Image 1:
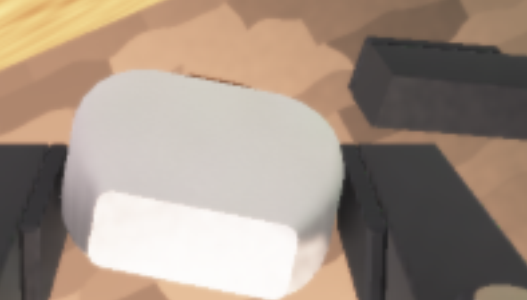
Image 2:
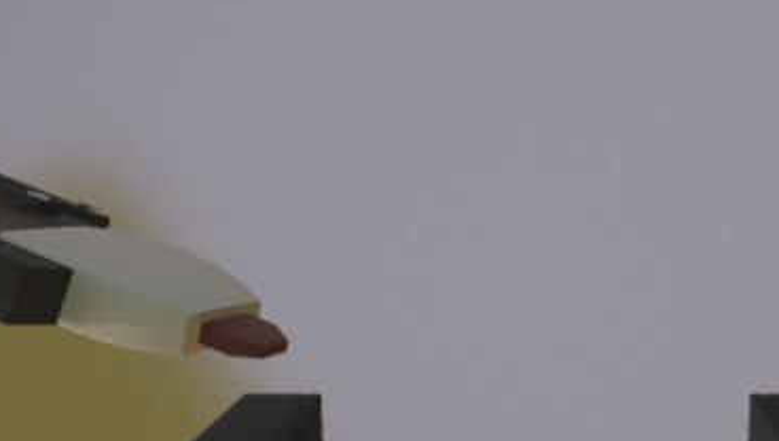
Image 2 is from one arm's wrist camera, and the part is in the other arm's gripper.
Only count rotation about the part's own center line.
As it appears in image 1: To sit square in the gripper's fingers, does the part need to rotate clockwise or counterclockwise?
counterclockwise
